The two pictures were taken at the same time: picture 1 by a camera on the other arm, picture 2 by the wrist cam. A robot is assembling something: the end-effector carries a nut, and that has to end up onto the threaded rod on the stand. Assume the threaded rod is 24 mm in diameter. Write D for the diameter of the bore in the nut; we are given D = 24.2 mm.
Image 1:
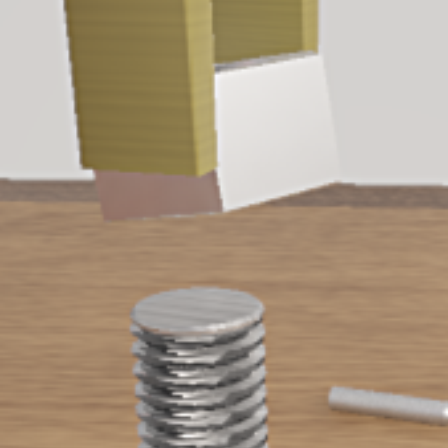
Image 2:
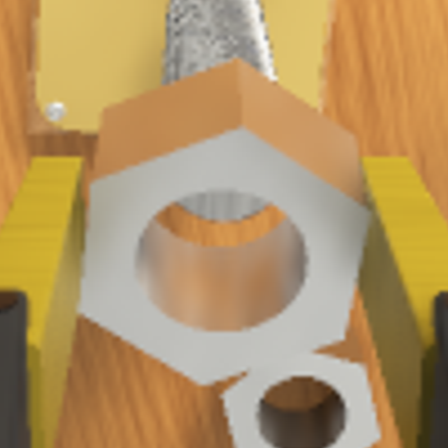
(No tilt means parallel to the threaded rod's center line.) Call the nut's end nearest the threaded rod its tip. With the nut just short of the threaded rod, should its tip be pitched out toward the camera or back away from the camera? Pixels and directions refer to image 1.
Back away from the camera
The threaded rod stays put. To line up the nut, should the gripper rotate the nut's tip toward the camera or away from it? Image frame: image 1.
Rotate the tip 4.3° away from the camera.
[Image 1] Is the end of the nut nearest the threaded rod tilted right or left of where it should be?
right
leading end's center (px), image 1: (223, 192)
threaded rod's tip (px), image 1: (197, 306)
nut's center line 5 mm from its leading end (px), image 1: (218, 163)
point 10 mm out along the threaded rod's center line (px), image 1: (194, 250)
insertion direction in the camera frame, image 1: [0.00, 0.95, 0.31]
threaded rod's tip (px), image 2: (224, 163)
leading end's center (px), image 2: (219, 182)
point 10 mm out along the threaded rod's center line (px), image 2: (226, 187)
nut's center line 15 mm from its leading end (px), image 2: (220, 240)
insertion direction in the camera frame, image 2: [0.01, -0.26, 0.97]
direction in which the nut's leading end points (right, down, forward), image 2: [0.02, -0.41, 0.91]
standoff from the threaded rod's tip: 20.4 mm
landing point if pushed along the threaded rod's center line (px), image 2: (217, 134)
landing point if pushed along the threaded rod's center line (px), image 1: (228, 306)
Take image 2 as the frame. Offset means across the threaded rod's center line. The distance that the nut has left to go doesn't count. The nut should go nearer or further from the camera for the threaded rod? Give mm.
Further, 5.4 mm.
